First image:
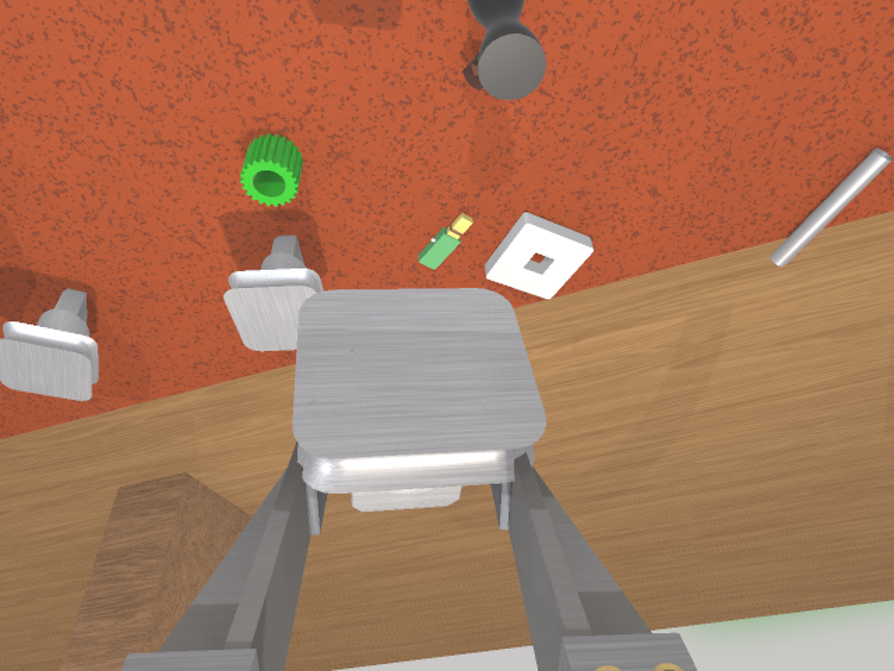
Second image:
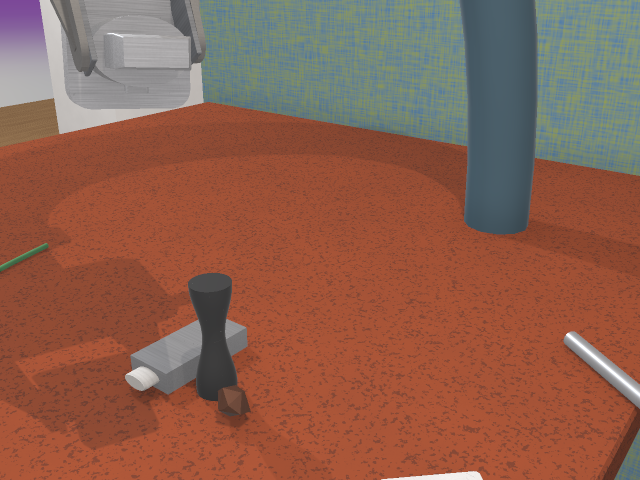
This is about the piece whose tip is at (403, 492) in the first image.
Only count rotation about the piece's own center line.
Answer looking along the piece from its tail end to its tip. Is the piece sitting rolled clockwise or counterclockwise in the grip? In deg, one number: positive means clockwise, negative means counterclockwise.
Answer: -4.7

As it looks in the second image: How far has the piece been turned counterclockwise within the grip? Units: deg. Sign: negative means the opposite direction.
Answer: -4.7

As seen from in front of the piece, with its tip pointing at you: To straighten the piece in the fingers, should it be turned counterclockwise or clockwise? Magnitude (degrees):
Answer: counterclockwise, 4.7°
